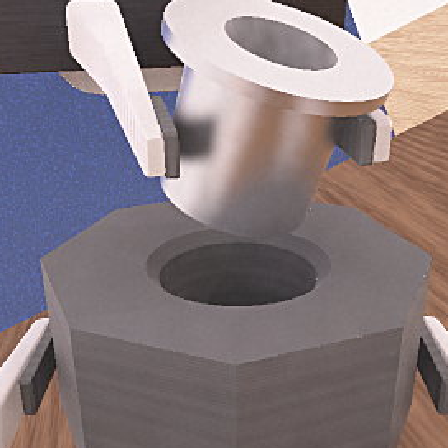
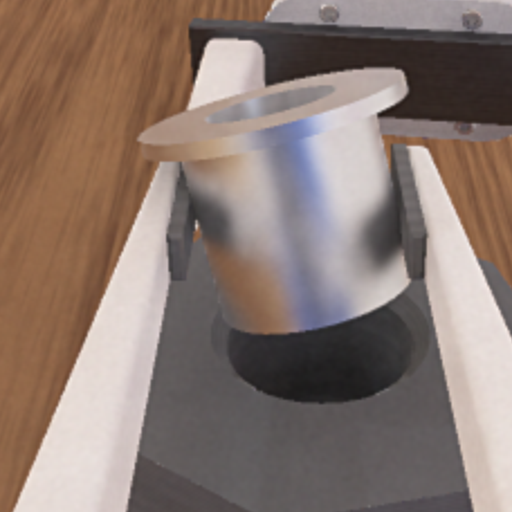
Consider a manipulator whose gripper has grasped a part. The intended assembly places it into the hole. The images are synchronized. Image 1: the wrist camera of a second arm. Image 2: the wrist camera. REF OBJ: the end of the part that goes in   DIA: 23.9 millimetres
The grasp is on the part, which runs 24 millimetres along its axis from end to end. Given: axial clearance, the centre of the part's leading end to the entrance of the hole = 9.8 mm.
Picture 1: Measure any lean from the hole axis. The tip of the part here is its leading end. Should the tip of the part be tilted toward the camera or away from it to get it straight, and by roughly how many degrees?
Toward the camera, 12°
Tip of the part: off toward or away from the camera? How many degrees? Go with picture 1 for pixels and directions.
Away, 12°
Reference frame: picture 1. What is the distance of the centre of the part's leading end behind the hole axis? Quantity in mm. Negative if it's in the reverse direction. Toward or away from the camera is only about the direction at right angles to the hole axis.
5.4
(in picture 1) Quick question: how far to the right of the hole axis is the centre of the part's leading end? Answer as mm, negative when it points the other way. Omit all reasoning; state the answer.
-0.5
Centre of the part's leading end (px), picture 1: x=234, y=190
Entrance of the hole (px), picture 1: x=238, y=262
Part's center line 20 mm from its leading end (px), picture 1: x=272, y=70
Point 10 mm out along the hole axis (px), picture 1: x=237, y=201
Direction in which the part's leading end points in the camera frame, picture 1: [-0.25, 0.73, 0.64]
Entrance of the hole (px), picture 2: x=319, y=329
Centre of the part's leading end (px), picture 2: x=317, y=291
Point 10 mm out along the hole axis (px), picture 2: x=320, y=265
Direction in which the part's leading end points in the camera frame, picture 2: [0.24, 0.96, 0.18]
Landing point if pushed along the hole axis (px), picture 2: x=317, y=355
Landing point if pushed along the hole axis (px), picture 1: x=235, y=248
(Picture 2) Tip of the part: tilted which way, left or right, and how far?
13° to the right
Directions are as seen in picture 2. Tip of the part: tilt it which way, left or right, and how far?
13° to the left
